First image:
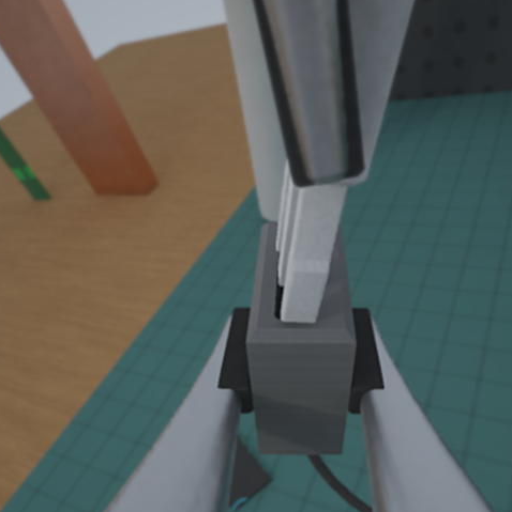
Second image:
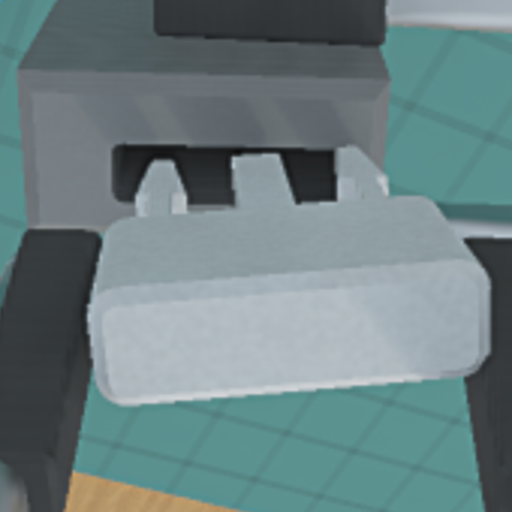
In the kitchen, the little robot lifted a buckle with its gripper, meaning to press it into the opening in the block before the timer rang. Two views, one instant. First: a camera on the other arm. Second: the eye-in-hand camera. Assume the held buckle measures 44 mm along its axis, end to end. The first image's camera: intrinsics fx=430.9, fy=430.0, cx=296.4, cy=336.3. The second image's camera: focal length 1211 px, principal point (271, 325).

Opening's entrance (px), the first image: (294, 276)
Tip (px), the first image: (294, 279)
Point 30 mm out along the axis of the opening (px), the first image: (293, 93)
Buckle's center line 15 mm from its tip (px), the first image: (307, 203)
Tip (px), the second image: (256, 181)
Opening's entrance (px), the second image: (230, 176)
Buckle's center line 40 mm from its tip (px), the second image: (288, 318)
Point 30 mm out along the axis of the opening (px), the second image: (224, 315)
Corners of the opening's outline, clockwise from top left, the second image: (110, 143), (349, 149), (346, 208), (112, 202)
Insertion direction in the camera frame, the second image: [-0.02, -0.48, 0.88]
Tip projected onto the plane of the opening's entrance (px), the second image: (256, 177)
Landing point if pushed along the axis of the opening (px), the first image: (294, 284)
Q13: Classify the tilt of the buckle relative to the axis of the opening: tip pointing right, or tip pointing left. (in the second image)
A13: Left
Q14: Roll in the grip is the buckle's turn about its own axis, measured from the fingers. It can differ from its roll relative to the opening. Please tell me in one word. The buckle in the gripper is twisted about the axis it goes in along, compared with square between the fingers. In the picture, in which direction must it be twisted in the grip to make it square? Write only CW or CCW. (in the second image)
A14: CW
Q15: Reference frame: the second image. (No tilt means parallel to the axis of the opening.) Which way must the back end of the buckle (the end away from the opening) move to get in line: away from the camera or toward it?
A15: Away from the camera
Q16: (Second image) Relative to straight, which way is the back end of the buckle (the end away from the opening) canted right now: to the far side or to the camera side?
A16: Camera side
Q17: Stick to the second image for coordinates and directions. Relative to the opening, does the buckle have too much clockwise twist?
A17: No.
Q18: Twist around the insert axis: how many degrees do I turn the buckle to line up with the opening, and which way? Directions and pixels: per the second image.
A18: 5.1°, clockwise
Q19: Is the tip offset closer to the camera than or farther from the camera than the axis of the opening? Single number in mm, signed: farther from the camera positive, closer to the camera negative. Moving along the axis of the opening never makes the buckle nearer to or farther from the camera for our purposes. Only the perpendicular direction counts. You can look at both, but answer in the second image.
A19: 0.0
